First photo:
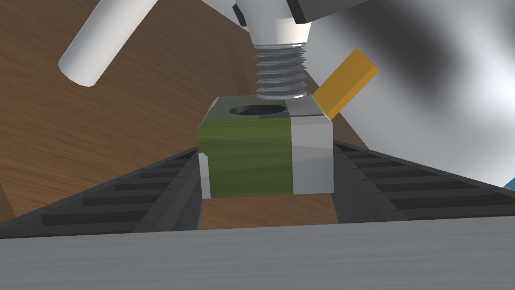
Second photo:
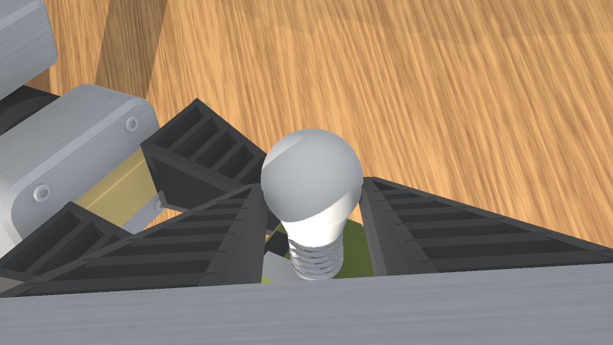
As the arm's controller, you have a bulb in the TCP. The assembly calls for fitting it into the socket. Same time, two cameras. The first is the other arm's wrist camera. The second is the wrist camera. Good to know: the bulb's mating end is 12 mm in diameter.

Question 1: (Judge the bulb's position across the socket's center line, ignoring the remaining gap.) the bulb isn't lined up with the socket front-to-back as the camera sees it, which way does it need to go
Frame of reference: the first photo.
forward, toward the camera
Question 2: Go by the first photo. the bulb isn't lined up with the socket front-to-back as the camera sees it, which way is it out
back, away from the camera
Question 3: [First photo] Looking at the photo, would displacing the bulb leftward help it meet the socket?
Yes
